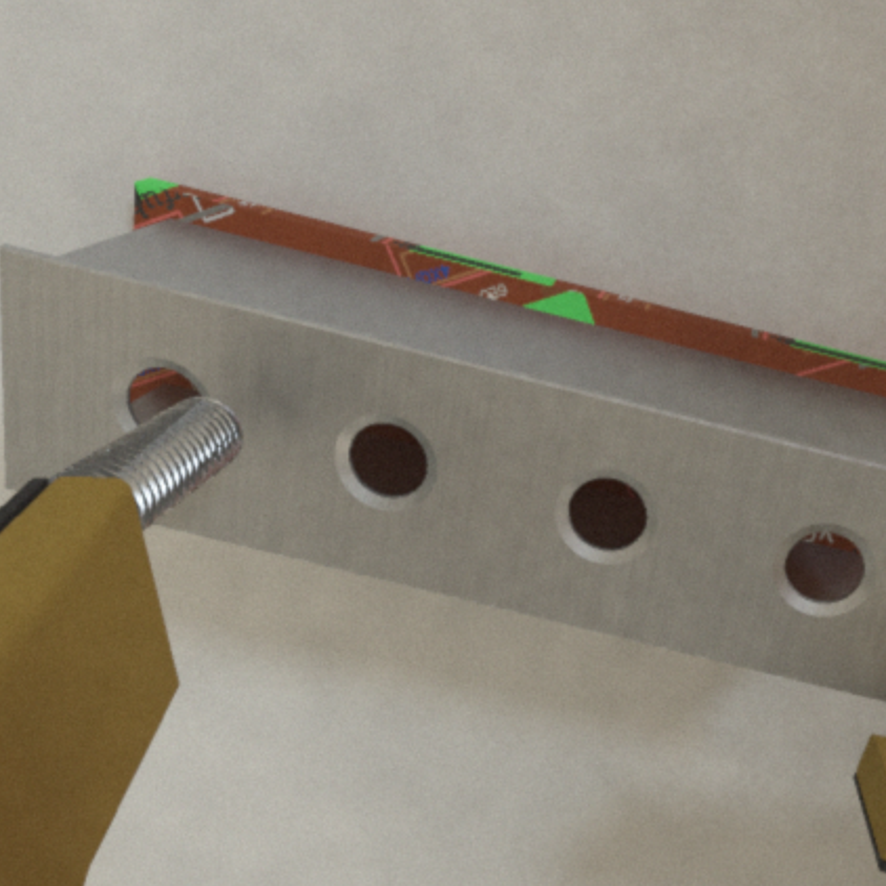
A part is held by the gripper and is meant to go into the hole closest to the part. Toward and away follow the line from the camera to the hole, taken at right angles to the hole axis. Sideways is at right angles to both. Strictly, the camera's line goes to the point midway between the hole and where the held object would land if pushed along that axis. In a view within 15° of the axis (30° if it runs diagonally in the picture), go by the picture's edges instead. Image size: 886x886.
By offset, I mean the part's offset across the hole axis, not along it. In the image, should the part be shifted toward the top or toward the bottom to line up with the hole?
Toward the top

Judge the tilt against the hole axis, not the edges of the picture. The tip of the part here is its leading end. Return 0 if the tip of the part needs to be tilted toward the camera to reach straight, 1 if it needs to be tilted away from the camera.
0

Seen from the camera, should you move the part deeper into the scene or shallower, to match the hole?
Deeper

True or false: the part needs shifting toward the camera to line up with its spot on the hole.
False

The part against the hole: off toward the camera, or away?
toward the camera
